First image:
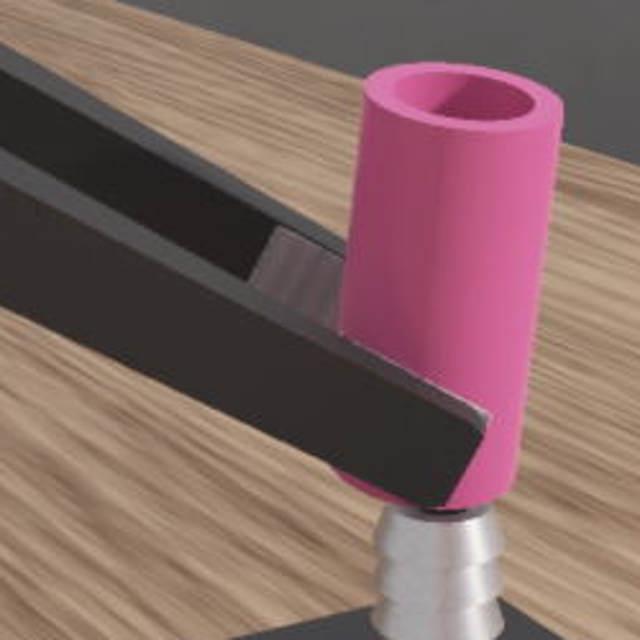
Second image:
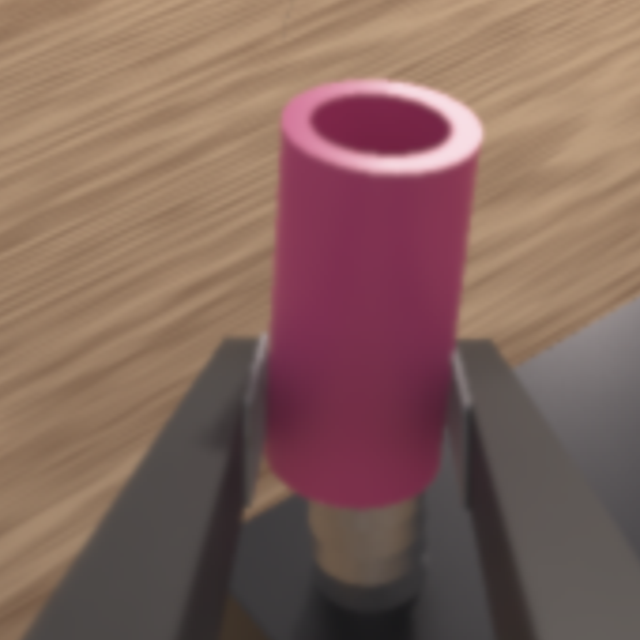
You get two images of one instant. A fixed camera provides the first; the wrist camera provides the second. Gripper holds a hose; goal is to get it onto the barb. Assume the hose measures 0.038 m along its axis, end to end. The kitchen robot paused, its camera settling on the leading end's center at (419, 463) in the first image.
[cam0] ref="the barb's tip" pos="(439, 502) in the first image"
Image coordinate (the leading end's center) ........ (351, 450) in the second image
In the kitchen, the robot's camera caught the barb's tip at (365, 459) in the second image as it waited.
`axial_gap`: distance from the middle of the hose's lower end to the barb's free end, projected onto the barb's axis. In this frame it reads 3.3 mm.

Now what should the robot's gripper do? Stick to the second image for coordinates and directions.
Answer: Swing the hose's tail end 6° left and 6° toward the camera, pivoting on its leading end. Move the hose 1 mm right and 2 mm away from the camera. Then guide it straight on.
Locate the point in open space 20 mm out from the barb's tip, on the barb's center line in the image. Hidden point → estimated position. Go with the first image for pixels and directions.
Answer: (442, 302)
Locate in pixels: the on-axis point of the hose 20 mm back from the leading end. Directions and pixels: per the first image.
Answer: (442, 273)
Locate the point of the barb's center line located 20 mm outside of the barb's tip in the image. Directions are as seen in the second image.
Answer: (359, 312)
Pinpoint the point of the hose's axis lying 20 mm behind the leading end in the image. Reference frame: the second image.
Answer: (366, 287)
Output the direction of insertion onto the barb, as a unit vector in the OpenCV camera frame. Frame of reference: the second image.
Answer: [0.05, 0.84, 0.54]
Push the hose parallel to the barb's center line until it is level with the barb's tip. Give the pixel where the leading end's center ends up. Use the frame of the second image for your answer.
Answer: (353, 473)
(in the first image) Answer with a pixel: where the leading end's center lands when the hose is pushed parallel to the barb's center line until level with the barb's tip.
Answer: (418, 496)
